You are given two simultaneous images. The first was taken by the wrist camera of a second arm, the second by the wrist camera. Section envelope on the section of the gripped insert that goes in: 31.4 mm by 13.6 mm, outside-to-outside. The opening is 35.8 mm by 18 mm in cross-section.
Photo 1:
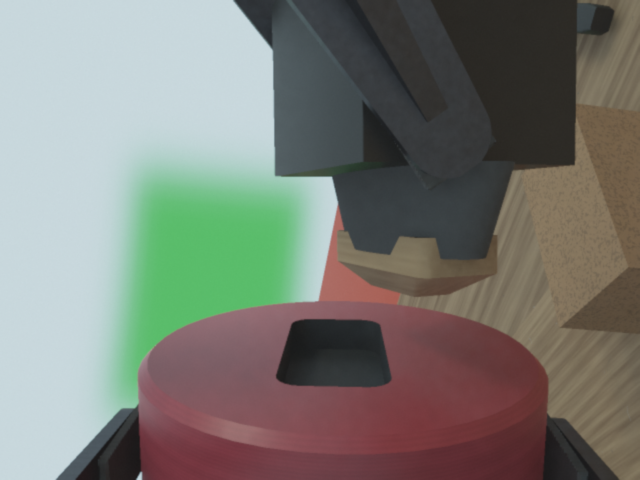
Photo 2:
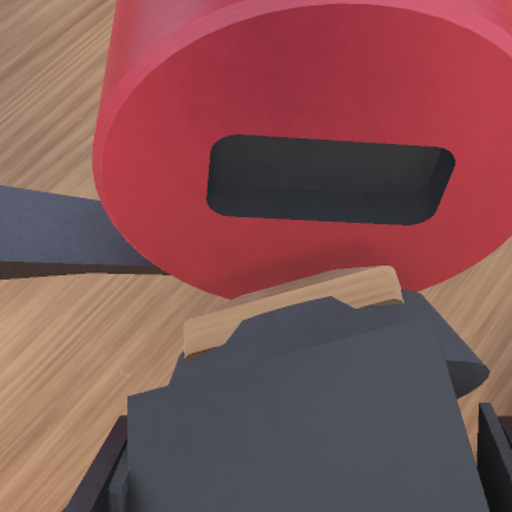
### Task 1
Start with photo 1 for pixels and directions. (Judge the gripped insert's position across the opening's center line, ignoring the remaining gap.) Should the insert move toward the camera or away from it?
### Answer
away
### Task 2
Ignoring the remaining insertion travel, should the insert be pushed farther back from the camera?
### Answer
Yes.
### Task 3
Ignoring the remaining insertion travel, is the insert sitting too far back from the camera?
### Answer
No.
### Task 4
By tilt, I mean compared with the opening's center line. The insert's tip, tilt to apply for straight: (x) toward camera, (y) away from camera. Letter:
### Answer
y
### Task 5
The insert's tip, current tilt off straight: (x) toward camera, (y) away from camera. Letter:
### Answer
x
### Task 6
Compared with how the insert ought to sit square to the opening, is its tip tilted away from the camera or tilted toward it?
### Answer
Toward it
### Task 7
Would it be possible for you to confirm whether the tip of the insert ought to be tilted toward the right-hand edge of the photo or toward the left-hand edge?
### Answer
It ought to be tilted toward the left-hand edge.
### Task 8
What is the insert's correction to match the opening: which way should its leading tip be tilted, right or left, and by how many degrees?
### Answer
Left, 2 degrees
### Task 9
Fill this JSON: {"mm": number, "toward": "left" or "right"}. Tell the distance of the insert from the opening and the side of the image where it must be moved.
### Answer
{"mm": 12.5, "toward": "left"}
